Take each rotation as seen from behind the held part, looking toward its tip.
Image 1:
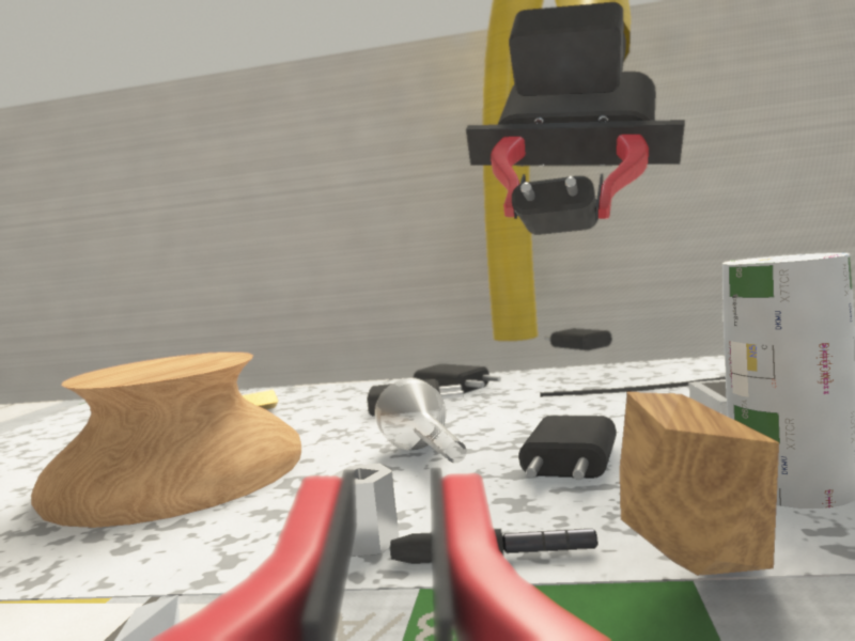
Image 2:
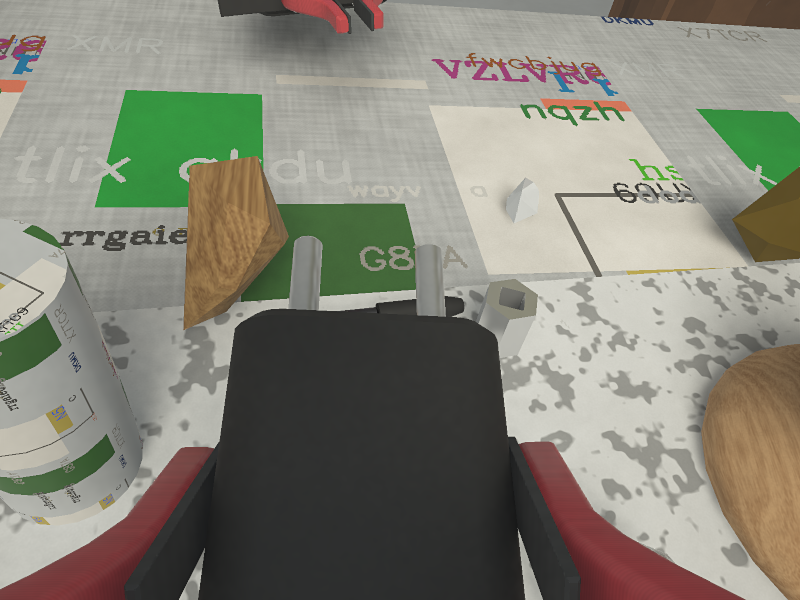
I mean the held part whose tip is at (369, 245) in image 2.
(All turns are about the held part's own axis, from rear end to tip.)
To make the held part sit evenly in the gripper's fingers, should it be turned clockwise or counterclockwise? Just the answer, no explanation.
Counterclockwise
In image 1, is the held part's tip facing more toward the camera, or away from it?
Toward
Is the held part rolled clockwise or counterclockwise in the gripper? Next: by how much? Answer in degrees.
Clockwise, 8 degrees
